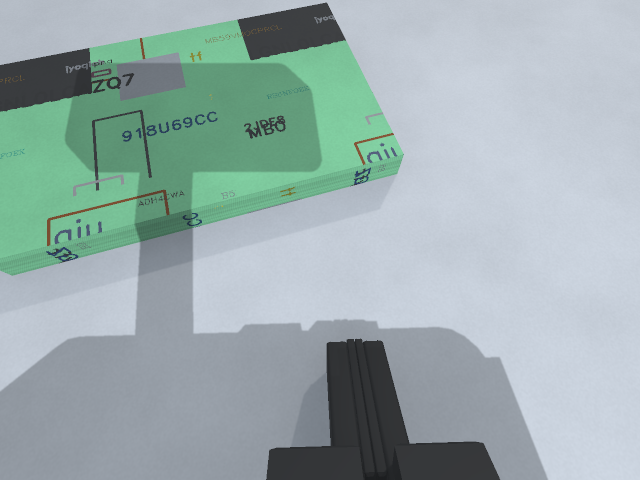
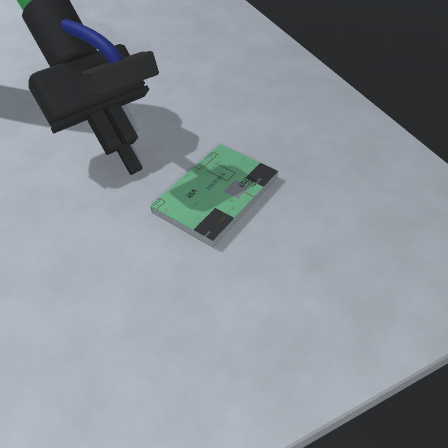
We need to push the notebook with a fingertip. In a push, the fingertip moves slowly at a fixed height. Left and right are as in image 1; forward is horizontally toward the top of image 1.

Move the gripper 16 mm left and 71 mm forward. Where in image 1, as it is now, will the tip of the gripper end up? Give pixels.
(301, 142)

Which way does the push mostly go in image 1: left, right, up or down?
up

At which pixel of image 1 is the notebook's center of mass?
(193, 118)

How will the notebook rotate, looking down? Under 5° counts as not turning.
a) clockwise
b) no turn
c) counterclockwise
c

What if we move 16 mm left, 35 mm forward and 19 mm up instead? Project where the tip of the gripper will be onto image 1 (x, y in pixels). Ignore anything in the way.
(292, 202)
